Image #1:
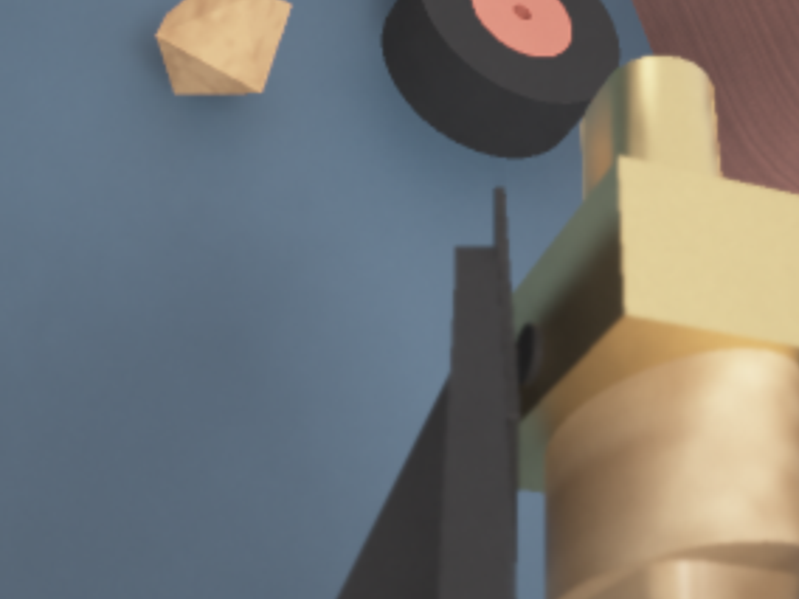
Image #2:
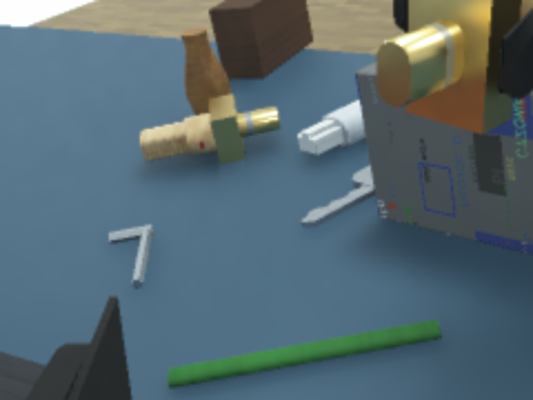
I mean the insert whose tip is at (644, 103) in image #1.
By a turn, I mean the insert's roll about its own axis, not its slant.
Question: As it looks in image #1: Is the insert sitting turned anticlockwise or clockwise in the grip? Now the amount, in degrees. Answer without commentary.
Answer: 18° clockwise
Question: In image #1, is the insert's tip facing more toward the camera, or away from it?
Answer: Away
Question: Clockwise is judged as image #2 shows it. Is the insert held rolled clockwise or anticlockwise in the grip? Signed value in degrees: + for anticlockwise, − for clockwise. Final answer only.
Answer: 18
